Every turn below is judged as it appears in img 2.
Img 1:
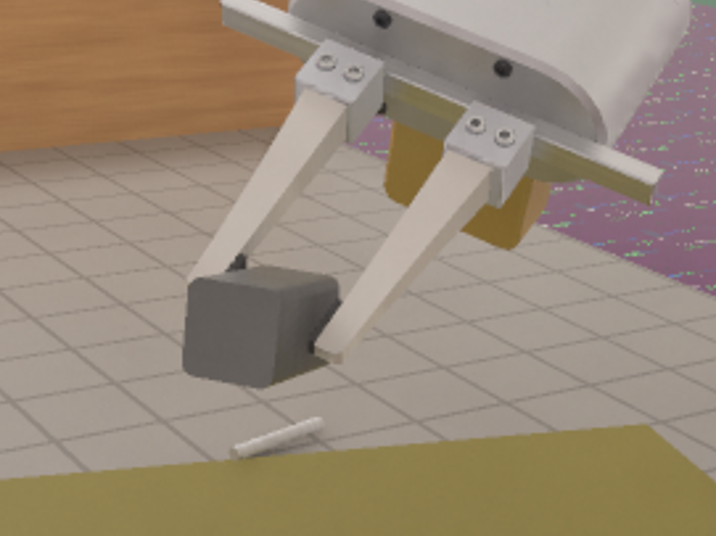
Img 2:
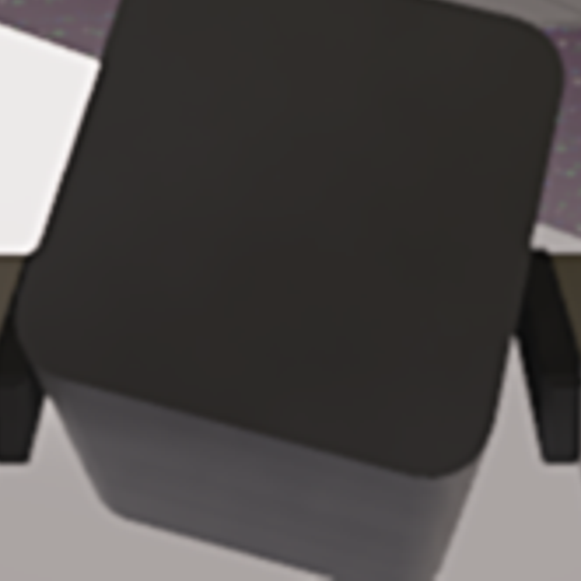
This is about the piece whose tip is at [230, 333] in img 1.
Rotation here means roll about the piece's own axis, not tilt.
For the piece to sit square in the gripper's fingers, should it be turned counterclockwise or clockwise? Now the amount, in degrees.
Counterclockwise, 15 degrees
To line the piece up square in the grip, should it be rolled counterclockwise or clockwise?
Counterclockwise
